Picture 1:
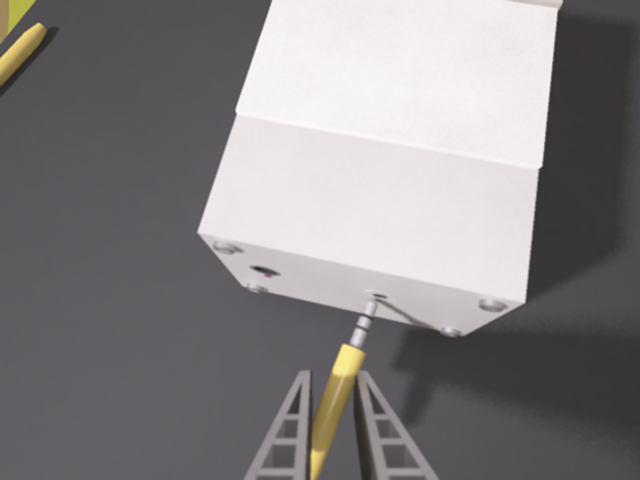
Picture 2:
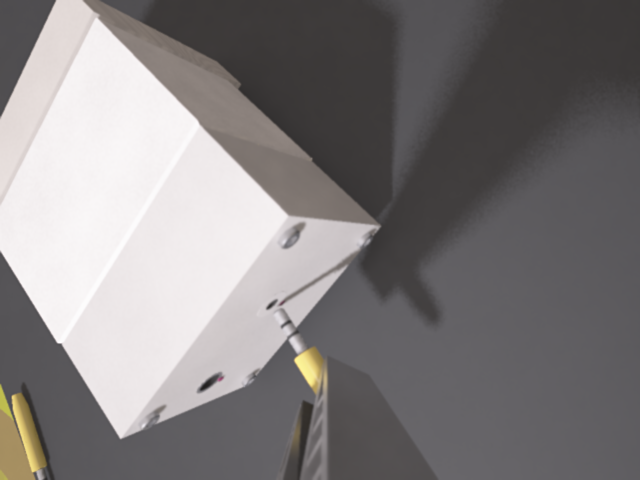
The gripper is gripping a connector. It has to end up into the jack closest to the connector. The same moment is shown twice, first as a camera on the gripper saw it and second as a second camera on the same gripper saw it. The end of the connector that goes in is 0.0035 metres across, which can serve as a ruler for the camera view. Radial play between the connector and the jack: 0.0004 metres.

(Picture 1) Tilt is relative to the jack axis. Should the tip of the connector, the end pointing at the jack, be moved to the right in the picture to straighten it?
No

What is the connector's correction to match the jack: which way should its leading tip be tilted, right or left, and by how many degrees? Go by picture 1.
Left, 10 degrees

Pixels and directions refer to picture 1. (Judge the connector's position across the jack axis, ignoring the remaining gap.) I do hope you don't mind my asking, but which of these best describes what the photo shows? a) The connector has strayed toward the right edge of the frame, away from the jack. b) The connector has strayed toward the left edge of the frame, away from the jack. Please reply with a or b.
b

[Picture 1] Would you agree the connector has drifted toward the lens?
No

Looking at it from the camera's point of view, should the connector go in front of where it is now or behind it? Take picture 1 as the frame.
front

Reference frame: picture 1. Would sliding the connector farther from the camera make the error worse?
Yes
